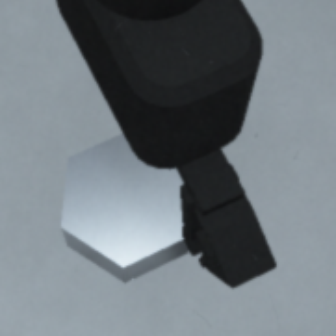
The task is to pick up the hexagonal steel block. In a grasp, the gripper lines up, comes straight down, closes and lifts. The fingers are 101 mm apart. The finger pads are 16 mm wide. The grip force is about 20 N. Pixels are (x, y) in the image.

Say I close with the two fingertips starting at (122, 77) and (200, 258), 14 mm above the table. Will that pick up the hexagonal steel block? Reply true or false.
false
